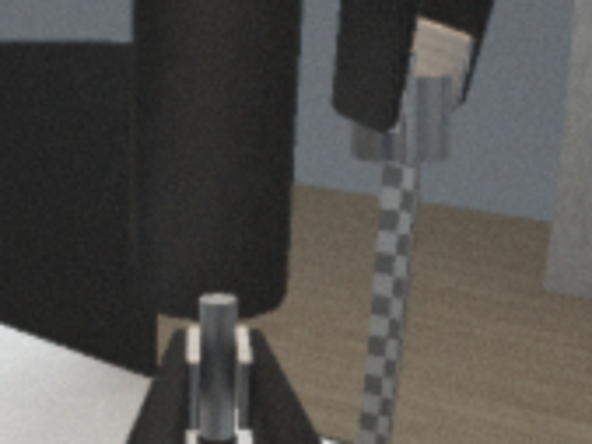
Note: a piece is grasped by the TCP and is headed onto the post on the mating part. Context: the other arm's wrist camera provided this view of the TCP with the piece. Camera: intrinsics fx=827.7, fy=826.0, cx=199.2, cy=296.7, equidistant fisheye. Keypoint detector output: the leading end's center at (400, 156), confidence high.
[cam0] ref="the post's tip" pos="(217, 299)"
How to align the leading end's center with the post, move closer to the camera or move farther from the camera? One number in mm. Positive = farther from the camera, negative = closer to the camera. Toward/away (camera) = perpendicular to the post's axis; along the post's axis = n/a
-19.4

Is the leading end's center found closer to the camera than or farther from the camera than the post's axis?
Farther

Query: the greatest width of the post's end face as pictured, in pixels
36

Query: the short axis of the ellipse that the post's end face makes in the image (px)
10

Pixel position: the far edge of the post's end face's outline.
(219, 294)

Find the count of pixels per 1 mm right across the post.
5.8

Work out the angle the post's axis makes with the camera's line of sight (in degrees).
74.7

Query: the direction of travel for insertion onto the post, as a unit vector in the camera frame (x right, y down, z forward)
[0.00, 0.97, 0.26]

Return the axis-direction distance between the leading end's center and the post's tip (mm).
23.6

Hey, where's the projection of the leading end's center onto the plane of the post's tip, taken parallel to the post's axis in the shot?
(394, 278)

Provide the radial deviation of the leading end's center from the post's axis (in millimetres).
37.5
